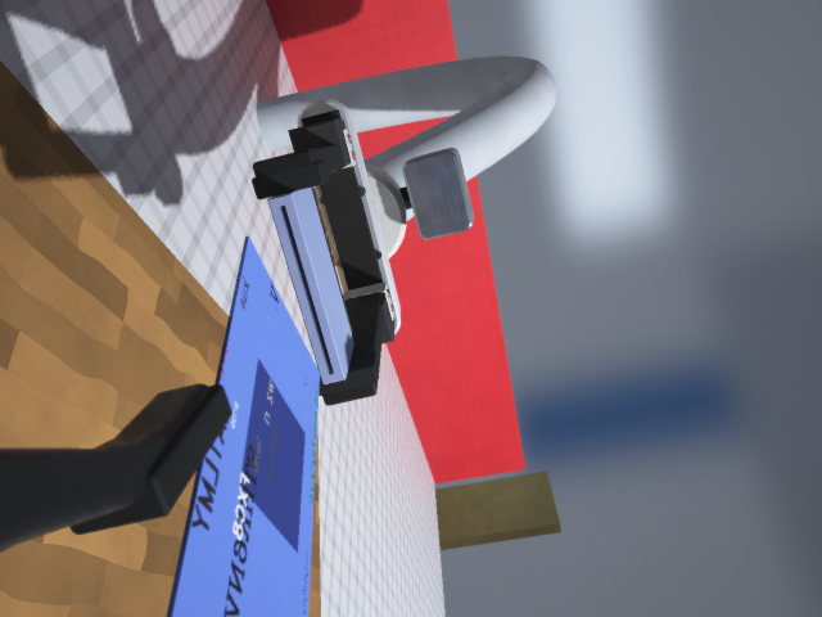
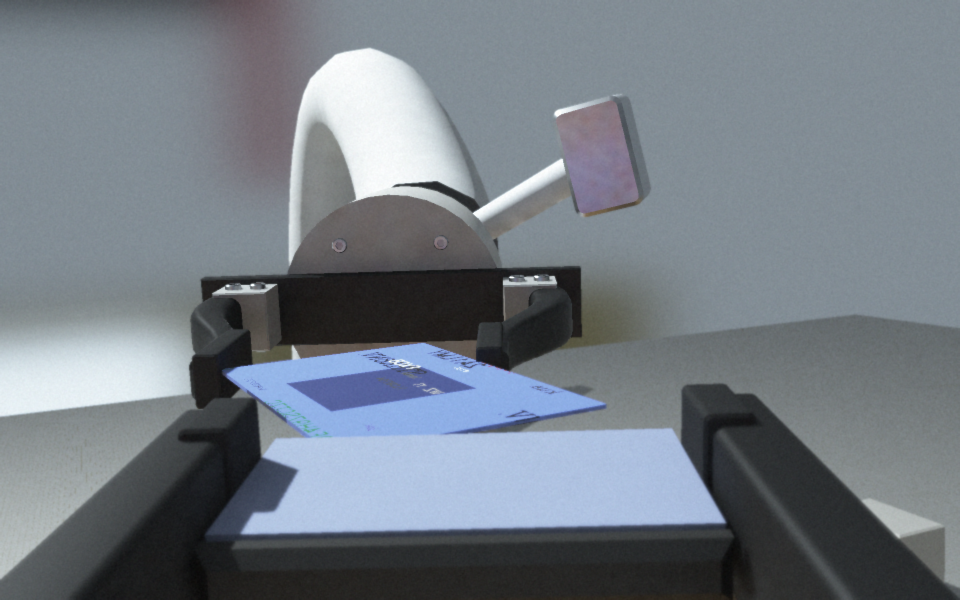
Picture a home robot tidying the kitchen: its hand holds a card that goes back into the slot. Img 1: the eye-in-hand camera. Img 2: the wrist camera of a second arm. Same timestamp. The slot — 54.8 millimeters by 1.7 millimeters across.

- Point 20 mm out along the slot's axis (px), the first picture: (296, 311)
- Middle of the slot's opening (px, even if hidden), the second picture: (474, 456)
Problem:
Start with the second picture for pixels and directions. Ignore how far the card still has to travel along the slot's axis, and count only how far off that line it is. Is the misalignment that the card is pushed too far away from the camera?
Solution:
Yes
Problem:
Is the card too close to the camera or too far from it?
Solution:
Too far
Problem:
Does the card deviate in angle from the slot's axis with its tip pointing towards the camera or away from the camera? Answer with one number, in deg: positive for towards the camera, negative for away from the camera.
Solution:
6.5
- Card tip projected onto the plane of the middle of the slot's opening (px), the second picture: (477, 471)
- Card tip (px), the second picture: (480, 429)
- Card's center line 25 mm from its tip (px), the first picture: (279, 384)
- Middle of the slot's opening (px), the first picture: (307, 293)
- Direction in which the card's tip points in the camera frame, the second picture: [0.47, 0.09, -0.88]
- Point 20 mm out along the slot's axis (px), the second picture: (477, 417)
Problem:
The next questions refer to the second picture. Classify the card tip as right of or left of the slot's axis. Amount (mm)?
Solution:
0.7 mm right
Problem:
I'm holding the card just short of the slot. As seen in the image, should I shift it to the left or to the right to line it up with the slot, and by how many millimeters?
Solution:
To the left, 0.7 mm
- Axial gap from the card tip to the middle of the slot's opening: 20.5 mm
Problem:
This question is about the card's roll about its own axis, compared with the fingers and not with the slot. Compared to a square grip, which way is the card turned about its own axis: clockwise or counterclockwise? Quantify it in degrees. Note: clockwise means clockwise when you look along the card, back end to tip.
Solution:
0.8 degrees clockwise
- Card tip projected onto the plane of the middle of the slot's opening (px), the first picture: (299, 293)
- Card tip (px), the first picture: (287, 312)
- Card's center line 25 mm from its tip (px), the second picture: (423, 402)
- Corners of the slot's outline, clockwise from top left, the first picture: (280, 208), (285, 207), (333, 371), (328, 372)
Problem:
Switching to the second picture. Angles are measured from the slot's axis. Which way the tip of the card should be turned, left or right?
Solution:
It should be turned to the left.
